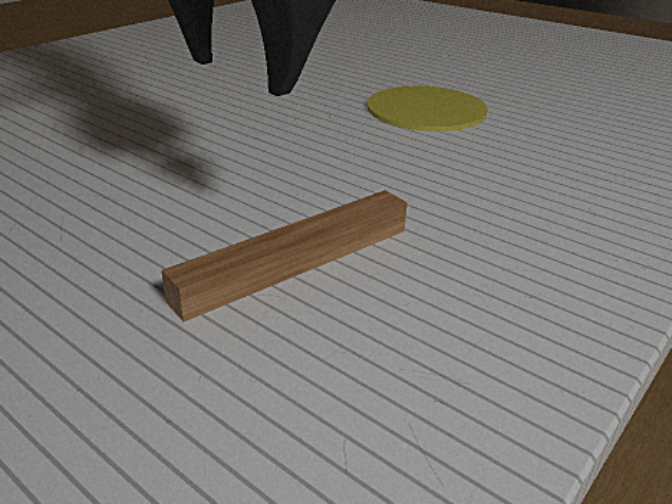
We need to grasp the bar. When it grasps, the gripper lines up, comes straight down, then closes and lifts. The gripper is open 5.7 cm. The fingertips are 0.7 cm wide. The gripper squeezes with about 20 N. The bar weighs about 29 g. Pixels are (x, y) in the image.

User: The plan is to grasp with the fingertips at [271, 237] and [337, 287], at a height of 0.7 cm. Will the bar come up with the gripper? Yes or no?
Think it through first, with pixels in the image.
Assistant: Way in: clear.
The fingers overlap it by 1.2 cm from their tips.
Width at the pads: 1.7 cm
Once gripped, the pads press on it head-on.
Weight: about 29 g
Center of mass: [295, 248], 0.2 cm horizontally from the middle of where it's gripped
The pads can hold that.
Answer: Yes
